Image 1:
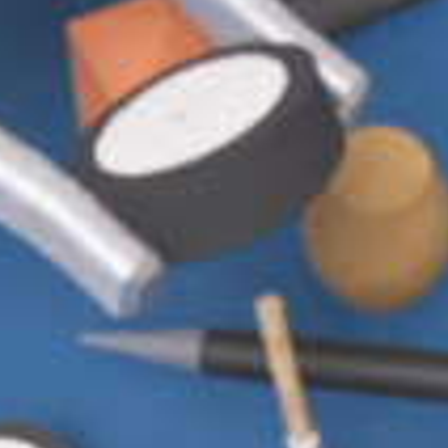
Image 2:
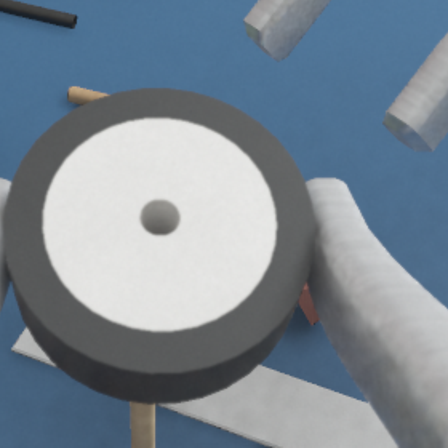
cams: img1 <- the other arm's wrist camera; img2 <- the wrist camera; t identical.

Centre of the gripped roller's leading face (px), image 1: (224,183)
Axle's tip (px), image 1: (268,304)
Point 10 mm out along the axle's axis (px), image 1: (258,265)
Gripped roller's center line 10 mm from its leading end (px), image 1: (200,133)
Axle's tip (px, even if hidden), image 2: (141,370)
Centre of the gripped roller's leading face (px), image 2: (156,260)
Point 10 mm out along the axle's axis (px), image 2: (141,337)
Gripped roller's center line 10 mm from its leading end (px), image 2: (158,231)
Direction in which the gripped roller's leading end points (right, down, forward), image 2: [-0.04, 0.58, 0.82]
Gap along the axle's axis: 31 mm
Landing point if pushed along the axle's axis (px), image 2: (156,372)
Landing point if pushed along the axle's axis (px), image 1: (258,312)
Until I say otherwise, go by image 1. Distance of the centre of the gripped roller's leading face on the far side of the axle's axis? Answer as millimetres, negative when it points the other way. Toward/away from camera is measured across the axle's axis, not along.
-1
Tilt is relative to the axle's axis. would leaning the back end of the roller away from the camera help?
no
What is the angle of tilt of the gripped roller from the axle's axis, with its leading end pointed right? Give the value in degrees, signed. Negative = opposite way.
10
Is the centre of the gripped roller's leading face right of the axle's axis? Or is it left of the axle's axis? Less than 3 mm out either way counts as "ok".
ok
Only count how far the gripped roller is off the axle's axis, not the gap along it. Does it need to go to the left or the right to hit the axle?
right
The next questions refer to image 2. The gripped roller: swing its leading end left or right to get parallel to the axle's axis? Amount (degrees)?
2° right
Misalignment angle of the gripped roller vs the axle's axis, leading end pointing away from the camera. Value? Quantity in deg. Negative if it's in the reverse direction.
14
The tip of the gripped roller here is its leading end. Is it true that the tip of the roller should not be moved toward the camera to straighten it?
No
